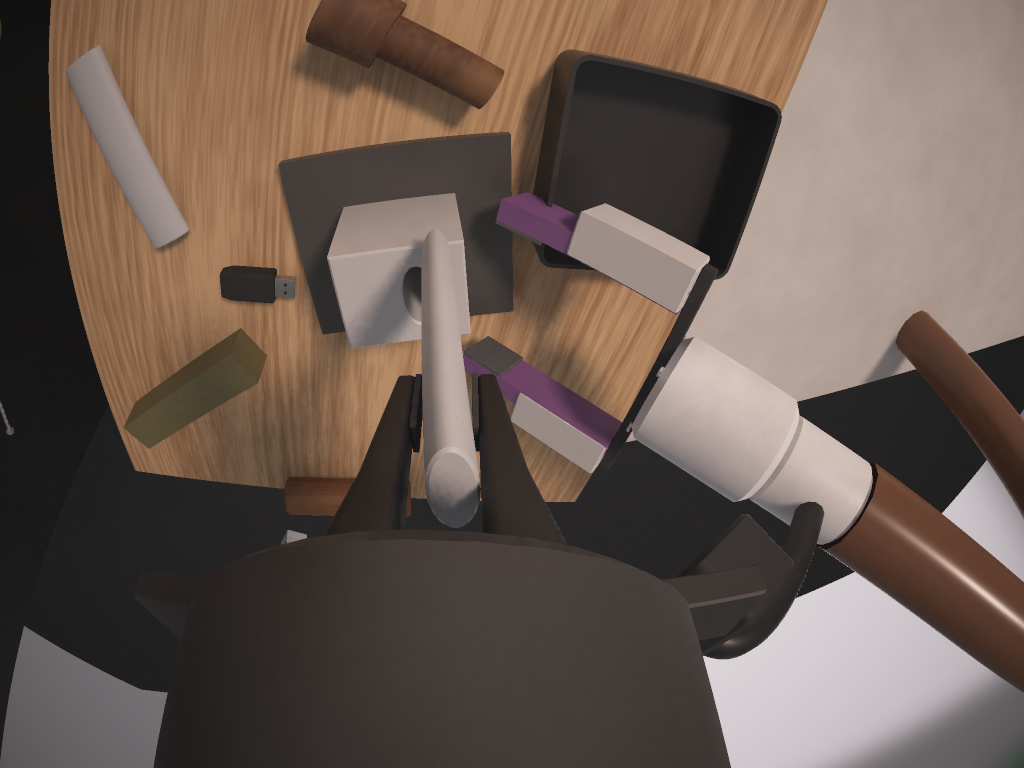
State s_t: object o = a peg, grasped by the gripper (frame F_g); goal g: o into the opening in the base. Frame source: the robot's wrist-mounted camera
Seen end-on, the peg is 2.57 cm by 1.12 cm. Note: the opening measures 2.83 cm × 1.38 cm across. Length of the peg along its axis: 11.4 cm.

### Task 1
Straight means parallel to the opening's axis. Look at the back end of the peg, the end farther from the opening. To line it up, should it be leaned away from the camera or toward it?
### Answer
Away
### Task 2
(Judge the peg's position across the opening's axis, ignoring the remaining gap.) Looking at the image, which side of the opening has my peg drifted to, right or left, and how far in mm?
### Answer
Right, 7.7 mm
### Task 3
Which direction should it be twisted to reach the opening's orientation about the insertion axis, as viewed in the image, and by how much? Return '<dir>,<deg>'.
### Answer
counterclockwise,3
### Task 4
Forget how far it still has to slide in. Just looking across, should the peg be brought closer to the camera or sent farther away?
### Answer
farther away
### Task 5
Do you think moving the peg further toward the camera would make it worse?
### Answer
Yes
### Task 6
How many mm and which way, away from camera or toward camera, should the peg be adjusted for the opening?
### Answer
21.9 mm away from the camera.
